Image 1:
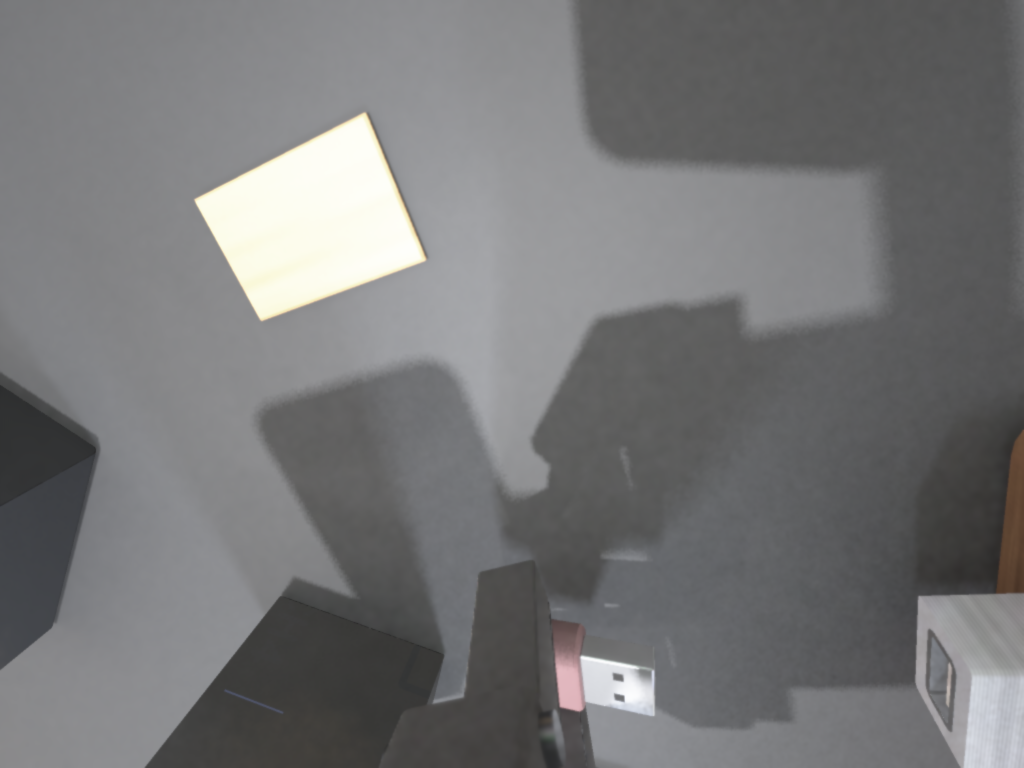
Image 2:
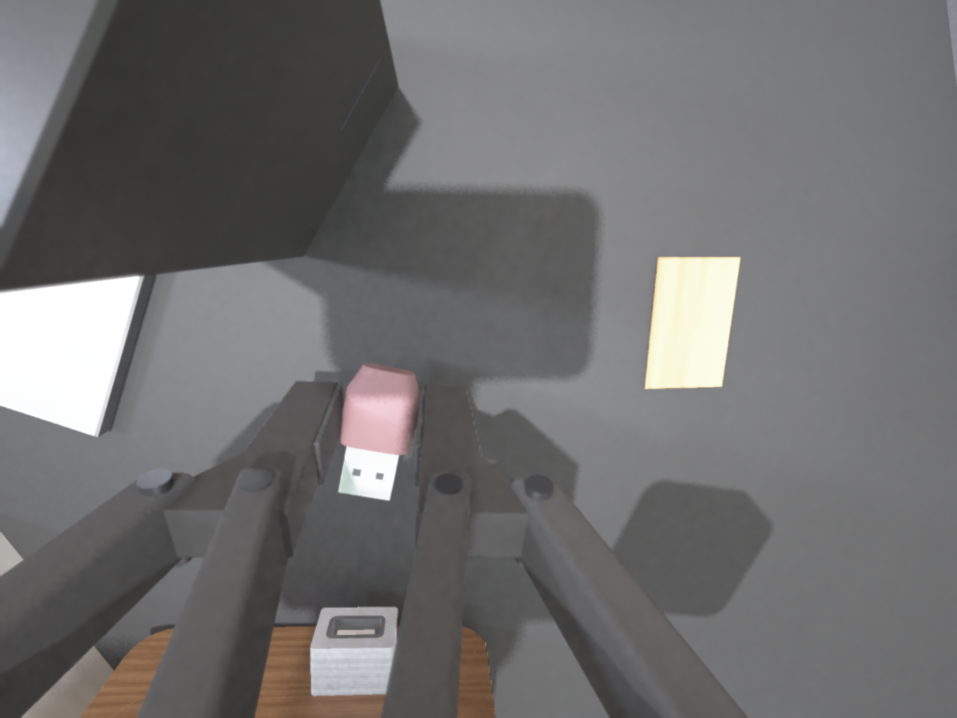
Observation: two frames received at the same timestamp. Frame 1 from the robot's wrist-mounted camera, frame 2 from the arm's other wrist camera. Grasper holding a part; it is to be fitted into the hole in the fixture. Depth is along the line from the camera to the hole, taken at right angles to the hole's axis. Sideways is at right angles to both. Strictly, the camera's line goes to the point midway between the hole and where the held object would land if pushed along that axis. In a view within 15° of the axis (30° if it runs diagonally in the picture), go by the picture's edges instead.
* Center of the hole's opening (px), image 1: x=940, y=680
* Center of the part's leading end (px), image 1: x=654, y=681
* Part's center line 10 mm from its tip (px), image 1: x=595, y=670
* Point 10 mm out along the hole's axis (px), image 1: x=862, y=678
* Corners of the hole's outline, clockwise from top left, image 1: x=932, y=635, x=952, y=666, x=948, y=724, x=929, y=691
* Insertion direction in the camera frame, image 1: [0.94, -0.16, -0.31]
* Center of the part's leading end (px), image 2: x=365, y=492
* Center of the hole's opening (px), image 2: x=356, y=626
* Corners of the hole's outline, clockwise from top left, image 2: x=334, y=619, x=381, y=618, x=379, y=634, x=330, y=635
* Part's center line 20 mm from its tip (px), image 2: x=380, y=412
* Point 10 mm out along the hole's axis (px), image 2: x=357, y=595
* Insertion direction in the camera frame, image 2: [-0.08, 0.97, 0.24]
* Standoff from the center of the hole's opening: 41 mm
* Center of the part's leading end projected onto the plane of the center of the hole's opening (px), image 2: x=362, y=634
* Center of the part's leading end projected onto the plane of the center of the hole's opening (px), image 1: x=950, y=688
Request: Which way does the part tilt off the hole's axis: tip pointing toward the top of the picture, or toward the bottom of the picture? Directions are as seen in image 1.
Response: Down
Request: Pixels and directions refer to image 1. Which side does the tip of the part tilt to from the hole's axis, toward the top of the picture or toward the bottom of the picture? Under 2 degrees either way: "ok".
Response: Down
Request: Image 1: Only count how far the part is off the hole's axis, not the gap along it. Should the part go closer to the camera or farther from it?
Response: Farther
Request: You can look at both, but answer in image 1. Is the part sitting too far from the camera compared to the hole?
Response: No
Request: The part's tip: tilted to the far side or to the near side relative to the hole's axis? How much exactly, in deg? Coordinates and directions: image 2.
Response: 4 degrees to the near side
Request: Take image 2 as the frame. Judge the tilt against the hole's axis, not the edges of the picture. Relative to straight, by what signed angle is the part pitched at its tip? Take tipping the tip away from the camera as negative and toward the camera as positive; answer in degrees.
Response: +4°
